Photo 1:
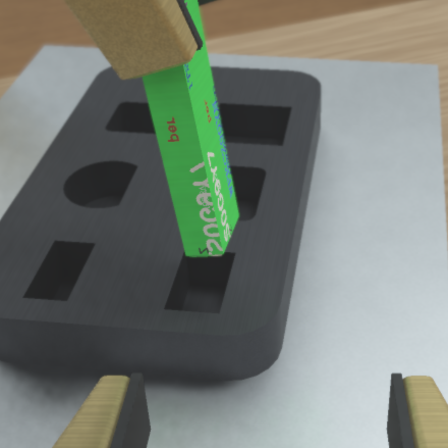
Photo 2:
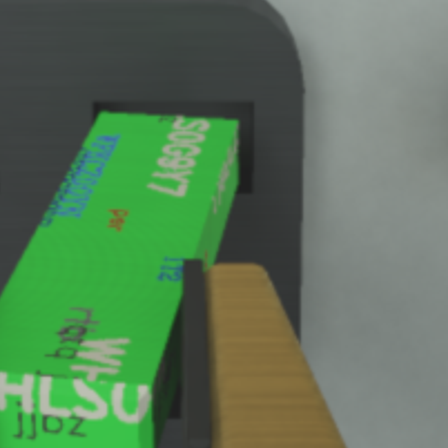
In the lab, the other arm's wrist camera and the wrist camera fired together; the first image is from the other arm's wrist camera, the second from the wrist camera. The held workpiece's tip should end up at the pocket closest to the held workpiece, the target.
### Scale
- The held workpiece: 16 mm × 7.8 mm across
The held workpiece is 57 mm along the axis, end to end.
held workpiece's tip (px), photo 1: x=214, y=238
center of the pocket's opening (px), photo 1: x=201, y=279
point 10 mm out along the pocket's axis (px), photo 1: x=197, y=244
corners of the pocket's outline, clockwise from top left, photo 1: x=184, y=249, x=235, y=252, x=219, y=313, x=163, y=309
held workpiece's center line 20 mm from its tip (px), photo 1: x=194, y=149
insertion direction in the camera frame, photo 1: [0.00, 0.73, 0.68]
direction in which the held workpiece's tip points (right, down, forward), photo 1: [0.12, 0.83, 0.55]
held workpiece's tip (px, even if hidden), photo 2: x=170, y=144
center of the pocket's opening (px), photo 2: x=173, y=147
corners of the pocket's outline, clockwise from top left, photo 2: x=91, y=101, x=254, y=101, x=253, y=193, x=93, y=193
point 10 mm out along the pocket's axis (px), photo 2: x=171, y=171
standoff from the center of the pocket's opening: 11.8 mm
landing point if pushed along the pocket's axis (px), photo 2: x=172, y=117
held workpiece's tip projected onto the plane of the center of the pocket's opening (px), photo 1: x=218, y=281

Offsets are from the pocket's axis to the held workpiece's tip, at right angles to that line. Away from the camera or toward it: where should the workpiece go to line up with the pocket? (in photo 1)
Away from it

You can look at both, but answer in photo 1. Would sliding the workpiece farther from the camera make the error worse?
No

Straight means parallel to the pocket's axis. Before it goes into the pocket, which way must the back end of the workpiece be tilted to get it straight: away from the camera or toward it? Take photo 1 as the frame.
The back end must be tilted 10° toward the camera.

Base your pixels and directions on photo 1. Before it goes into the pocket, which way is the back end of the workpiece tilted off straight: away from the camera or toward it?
The back end is tilted 10° away from the camera.

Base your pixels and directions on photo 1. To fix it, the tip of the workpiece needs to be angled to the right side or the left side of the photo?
It needs to be angled to the left side.

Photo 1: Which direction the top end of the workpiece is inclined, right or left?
It is inclined to the left.

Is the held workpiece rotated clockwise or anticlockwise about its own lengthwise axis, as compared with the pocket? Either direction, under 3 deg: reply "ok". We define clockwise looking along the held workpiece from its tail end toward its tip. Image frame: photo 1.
ok

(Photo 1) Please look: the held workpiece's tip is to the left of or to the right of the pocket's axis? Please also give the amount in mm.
right, 3.7 mm

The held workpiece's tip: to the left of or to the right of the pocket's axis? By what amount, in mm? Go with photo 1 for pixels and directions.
right, 3.7 mm

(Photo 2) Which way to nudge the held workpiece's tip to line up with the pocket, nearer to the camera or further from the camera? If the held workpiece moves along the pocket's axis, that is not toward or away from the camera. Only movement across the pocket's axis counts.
further

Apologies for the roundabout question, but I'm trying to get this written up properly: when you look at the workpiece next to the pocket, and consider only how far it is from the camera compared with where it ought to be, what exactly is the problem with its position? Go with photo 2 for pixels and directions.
It's too close to the camera
